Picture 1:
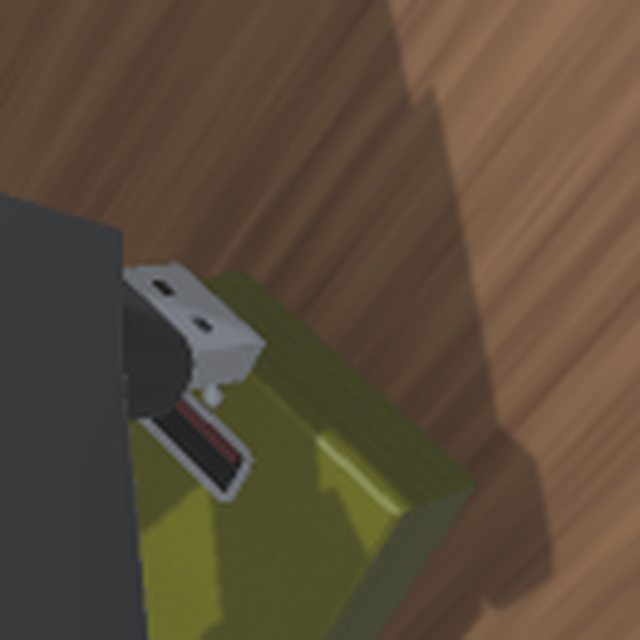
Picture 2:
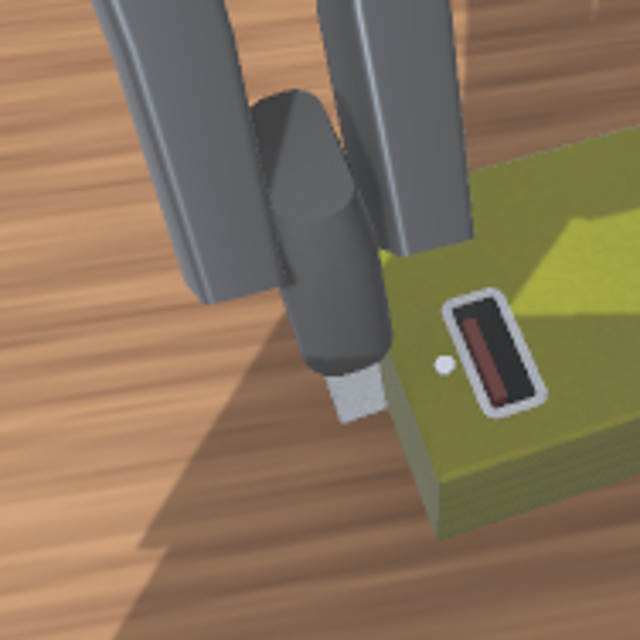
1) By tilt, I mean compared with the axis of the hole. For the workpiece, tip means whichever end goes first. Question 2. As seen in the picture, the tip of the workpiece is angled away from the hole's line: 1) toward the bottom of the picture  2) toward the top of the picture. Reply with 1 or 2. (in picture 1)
1

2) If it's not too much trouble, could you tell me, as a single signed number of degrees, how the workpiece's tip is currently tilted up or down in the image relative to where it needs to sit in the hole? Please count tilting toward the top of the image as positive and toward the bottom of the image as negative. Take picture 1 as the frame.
-3°

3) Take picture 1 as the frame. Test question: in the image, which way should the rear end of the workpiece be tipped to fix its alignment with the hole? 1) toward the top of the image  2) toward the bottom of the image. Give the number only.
2

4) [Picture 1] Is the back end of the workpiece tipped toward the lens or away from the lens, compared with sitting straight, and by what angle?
Toward the lens, 4°

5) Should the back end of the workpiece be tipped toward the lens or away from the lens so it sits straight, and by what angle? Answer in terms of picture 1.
Away from the lens, 4°

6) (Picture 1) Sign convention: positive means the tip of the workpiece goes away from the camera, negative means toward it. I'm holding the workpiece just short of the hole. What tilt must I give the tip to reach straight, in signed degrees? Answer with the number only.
-4

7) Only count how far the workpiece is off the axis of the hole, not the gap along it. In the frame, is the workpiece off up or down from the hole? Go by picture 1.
up

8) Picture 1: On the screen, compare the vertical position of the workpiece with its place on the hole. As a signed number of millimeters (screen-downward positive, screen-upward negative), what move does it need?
+10.0 mm

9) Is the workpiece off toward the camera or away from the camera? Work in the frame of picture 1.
toward the camera

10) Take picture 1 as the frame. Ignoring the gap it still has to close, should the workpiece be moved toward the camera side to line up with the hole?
No

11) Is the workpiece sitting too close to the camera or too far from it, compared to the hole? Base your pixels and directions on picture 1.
Too close
